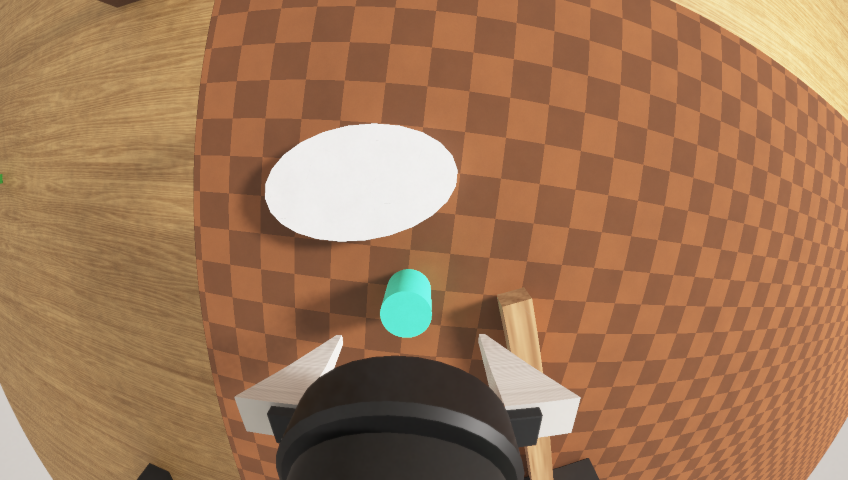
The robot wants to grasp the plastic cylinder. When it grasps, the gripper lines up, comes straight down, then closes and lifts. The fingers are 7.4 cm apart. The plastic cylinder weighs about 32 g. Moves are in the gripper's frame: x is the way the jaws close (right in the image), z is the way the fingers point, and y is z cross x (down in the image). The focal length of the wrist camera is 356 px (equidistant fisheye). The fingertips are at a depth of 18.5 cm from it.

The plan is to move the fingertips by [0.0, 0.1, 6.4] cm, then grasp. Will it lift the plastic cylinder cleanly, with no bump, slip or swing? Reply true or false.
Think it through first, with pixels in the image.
Open fingertips: [362, 296] and [466, 295]
Their height above the table: 1.3 cm
Way in: clear.
The fingers overlap it by 3.0 cm from their tips.
Width at the pads: 3.1 cm
Once gripped, the pads press on it head-on.
Weight: about 32 g
Center of mass: [407, 301], 0.0 cm horizontally from the middle of where it's gripped
The pads can hold that.
Answer: true

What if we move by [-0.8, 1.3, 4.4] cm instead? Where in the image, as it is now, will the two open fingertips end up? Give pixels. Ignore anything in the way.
[347, 323] and [457, 323]

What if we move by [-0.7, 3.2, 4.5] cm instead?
[351, 347] and [458, 347]
